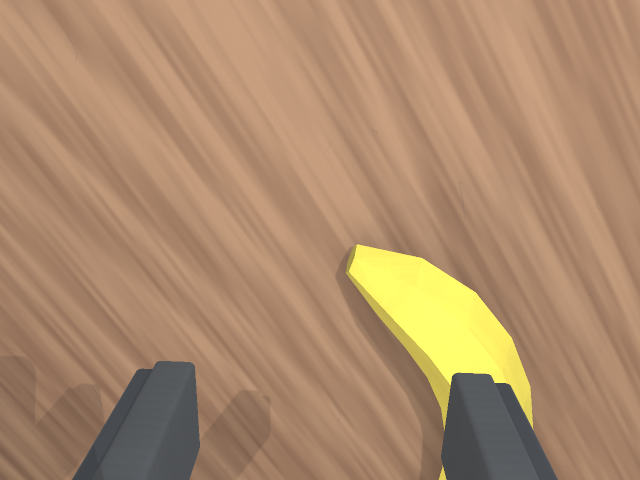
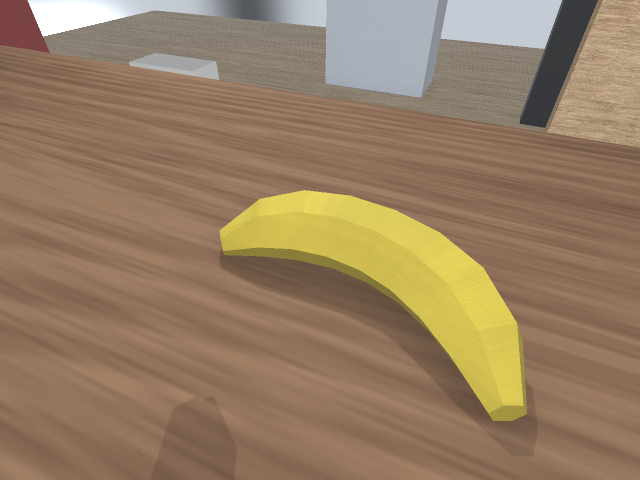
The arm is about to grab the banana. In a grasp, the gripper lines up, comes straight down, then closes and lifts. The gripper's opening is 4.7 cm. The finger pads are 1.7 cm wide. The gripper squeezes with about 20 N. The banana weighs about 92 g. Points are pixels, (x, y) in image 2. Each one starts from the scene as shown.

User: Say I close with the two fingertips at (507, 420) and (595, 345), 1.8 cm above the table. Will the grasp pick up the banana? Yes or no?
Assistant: No

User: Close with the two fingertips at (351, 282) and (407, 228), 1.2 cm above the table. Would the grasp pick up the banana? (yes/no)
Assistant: yes
